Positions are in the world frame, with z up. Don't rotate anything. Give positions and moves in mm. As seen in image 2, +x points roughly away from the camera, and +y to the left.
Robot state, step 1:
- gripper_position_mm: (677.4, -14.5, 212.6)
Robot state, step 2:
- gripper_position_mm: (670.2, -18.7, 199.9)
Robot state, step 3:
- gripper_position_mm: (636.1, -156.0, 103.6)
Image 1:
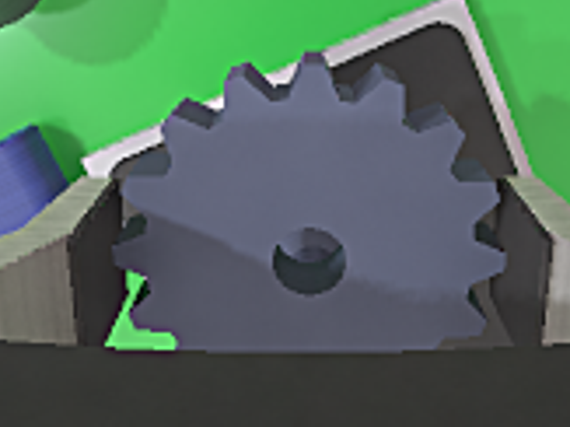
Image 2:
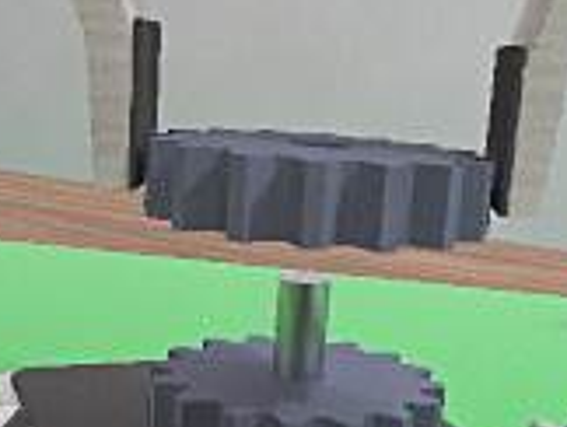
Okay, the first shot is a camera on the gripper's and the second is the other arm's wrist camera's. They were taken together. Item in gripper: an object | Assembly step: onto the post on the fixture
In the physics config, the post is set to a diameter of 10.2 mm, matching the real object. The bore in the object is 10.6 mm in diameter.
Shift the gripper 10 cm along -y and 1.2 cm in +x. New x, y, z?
(648.1, -256.0, 103.6)
